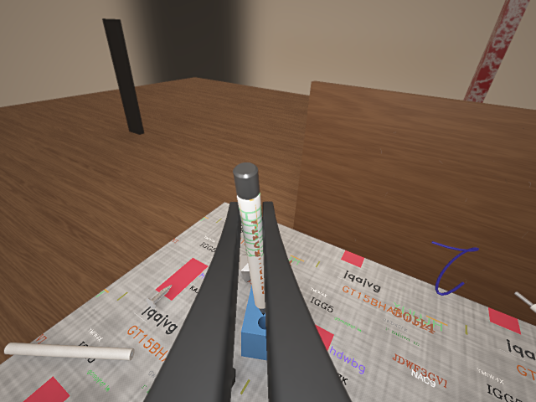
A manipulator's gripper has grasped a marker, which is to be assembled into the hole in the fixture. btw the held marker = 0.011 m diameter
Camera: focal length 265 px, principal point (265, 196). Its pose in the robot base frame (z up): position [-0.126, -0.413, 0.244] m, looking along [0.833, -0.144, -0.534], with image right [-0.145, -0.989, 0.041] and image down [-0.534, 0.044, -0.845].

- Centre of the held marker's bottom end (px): (263, 314)
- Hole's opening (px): (265, 322)
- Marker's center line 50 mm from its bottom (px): (259, 282)
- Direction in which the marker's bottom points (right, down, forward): [0.05, 0.73, 0.68]
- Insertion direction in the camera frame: [-0.04, 0.84, 0.53]
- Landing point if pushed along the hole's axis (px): (263, 322)

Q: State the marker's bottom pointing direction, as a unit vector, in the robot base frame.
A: [0.17, -0.11, -0.98]

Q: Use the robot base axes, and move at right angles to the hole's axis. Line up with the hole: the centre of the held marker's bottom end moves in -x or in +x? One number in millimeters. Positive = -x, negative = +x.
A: 0.2

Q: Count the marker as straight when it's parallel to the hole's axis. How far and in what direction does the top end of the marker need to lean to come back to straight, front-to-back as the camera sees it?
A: 11° away from the camera

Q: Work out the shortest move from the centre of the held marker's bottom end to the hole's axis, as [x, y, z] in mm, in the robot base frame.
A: [-0.2, -1.8, 0.0]

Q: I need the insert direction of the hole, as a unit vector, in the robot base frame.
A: [0.00, 0.00, -1.00]

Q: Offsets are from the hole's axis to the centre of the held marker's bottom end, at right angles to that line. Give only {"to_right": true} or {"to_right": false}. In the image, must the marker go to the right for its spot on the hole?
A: {"to_right": true}

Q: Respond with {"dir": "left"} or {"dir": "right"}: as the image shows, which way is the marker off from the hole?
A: {"dir": "left"}
